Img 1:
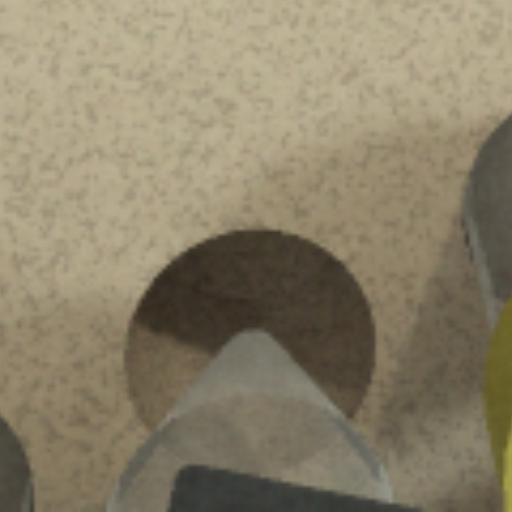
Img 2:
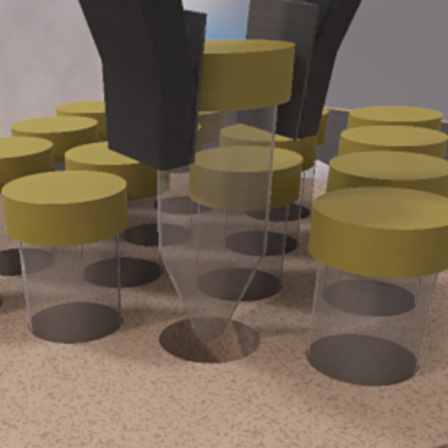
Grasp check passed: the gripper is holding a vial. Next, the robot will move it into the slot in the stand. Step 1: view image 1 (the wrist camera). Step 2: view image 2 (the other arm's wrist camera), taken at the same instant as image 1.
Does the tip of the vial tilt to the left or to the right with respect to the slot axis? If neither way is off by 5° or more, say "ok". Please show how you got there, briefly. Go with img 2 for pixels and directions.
Tip at (209, 334)
50 mm back along its center line: (215, 138)
If it were straight, that would be at (215, 138)
The difference has a component of 0.0 px to the left
At about 4.42 px/mm, that's 0.0 / 4.42 = 0.0 mm
Its tail end leans asin(0.0 / 50) = 0° that way
Answer: ok
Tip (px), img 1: (251, 360)
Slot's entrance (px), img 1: (251, 353)
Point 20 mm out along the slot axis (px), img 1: (250, 495)
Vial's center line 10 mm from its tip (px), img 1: (251, 428)
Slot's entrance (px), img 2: (209, 338)
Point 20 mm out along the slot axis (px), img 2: (211, 268)
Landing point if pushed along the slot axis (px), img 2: (209, 338)
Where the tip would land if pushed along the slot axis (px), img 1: (251, 353)

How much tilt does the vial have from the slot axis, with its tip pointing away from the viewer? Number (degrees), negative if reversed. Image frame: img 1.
0
